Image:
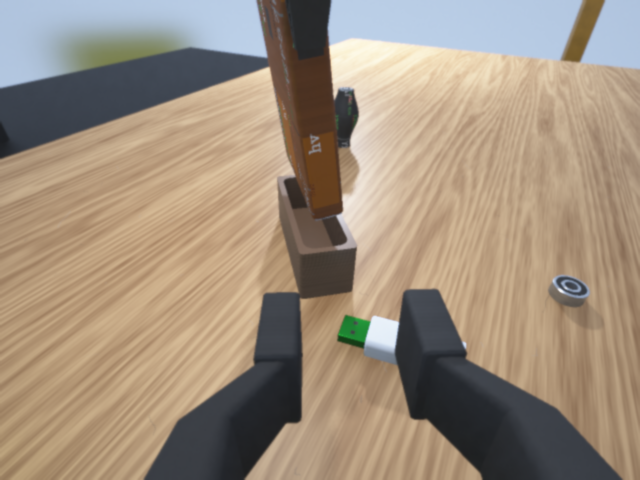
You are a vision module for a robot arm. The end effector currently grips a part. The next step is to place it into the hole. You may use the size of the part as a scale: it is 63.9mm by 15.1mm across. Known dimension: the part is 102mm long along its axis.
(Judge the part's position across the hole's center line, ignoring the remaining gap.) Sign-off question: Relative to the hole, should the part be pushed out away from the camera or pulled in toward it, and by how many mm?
In toward the camera, 8 mm

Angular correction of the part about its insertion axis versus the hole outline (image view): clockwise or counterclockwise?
clockwise

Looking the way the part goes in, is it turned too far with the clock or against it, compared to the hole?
Against it

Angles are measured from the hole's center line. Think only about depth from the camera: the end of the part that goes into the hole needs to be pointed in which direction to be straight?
Toward the camera

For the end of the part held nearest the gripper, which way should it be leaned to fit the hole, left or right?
right
